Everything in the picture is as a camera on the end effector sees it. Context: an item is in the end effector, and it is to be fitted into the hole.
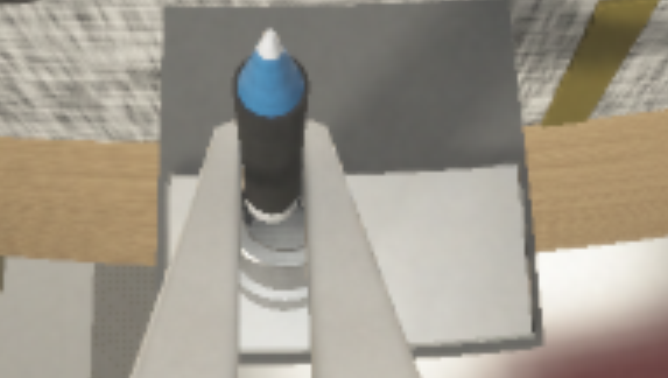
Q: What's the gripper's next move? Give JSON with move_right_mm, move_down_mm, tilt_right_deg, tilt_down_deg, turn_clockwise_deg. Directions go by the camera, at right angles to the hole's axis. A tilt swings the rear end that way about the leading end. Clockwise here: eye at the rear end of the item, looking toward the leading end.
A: {"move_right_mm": 2.3, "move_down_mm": 0.1, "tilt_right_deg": 0, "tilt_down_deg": 0, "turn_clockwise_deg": 0}
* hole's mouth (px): (286, 207)
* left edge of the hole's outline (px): (242, 207)
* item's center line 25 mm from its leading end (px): (271, 168)
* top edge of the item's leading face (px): (272, 181)
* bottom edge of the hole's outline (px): (286, 248)
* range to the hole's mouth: 20.0 cm
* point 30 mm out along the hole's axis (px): (287, 172)
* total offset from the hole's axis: 2.3 mm
